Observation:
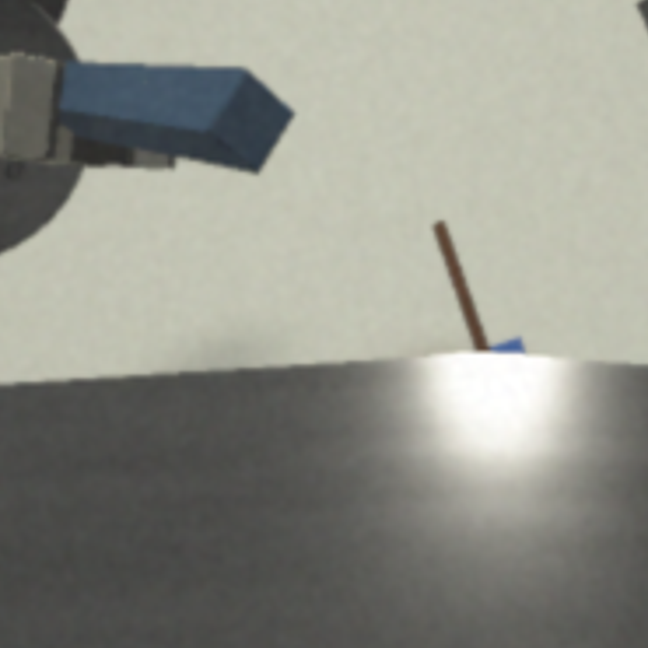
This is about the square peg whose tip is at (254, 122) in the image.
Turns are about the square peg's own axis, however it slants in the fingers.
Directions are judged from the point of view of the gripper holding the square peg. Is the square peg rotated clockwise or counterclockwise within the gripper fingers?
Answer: counterclockwise
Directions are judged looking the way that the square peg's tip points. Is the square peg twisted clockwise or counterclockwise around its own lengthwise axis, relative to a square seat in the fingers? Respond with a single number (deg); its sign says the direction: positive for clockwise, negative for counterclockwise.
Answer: -28
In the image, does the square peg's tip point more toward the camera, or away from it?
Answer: toward
